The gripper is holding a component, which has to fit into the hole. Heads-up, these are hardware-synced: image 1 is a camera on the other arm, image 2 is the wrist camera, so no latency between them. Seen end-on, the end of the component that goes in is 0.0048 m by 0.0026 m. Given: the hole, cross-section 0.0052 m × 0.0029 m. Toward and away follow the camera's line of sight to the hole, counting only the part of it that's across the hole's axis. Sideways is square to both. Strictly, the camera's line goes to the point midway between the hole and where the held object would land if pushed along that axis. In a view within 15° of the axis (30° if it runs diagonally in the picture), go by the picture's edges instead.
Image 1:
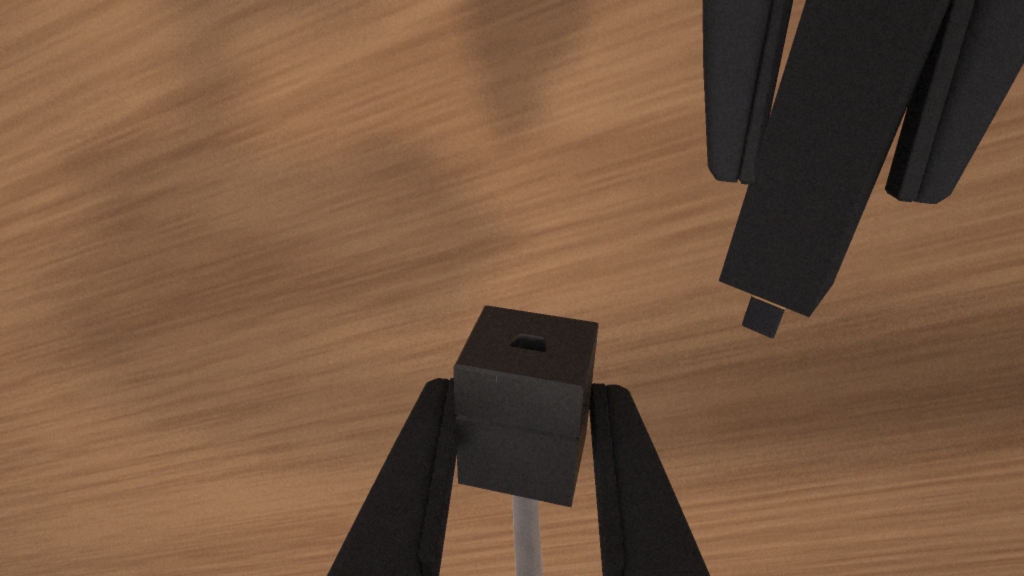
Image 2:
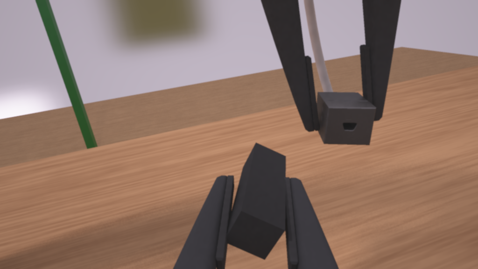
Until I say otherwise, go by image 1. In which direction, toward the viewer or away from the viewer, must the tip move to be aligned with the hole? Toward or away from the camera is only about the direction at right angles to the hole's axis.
Toward
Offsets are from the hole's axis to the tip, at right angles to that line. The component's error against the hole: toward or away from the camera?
Away
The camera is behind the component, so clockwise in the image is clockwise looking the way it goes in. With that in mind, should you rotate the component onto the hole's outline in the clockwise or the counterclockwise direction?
Rotate it in the counterclockwise direction.
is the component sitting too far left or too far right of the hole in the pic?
too far right
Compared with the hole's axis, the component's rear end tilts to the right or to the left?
Right
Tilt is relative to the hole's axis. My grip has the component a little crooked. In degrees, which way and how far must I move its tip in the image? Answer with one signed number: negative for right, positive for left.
-4°
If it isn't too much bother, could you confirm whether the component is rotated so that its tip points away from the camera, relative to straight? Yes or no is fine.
No
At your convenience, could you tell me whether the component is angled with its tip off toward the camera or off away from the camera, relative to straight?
Toward
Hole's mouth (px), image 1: (529, 342)
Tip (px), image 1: (759, 328)
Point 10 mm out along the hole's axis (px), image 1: (532, 281)
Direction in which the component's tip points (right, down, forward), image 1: [-0.10, 0.85, 0.51]
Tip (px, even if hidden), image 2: (265, 152)
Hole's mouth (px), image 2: (349, 126)
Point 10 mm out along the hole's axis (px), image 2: (357, 136)
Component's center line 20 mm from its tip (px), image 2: (261, 179)
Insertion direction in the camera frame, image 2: [0.07, -0.38, 0.92]
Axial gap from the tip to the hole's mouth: 0.3 mm
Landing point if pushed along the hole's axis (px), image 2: (265, 151)
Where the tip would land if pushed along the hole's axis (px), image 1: (759, 330)
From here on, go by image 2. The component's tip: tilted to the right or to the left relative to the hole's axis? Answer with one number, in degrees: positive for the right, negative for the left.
5
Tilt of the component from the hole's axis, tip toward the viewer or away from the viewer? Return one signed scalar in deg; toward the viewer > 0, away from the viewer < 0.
1
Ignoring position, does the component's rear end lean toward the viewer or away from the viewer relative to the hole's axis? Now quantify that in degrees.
Away, 1 degree
